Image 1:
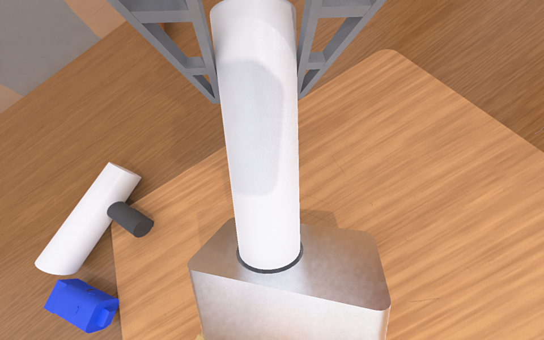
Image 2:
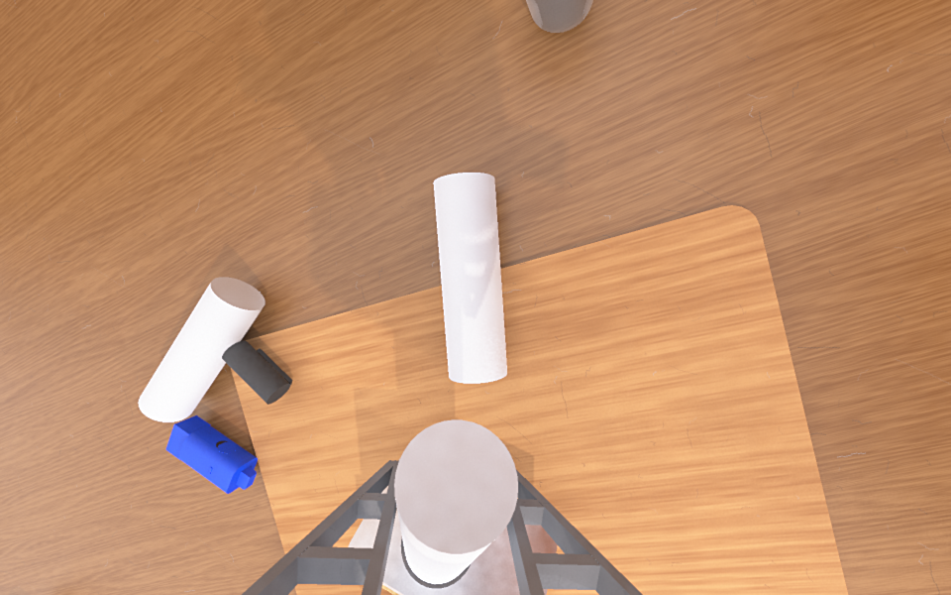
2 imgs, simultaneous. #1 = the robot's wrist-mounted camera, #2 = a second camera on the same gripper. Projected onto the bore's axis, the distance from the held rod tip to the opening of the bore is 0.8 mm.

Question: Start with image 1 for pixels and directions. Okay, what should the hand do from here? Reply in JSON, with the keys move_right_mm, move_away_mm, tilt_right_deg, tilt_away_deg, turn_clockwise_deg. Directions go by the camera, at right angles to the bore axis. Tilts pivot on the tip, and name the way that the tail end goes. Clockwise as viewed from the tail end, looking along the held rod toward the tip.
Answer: {"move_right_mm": 0.0, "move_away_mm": 0.0, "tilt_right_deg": 0, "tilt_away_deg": 0, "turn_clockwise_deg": 0}
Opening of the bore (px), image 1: [269, 248]
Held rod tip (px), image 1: [269, 247]
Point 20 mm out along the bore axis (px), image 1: [267, 210]
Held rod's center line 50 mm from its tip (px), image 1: [262, 142]
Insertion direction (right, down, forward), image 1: [0.06, 0.95, 0.30]
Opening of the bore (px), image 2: [438, 541]
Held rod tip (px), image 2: [438, 541]
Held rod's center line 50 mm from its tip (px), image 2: [446, 517]
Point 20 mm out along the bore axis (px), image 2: [441, 533]
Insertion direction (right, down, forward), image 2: [-0.12, 0.65, 0.75]
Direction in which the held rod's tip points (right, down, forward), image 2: [-0.12, 0.65, 0.75]
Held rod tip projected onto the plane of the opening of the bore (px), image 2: [438, 541]
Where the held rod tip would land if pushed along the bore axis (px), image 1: [269, 248]
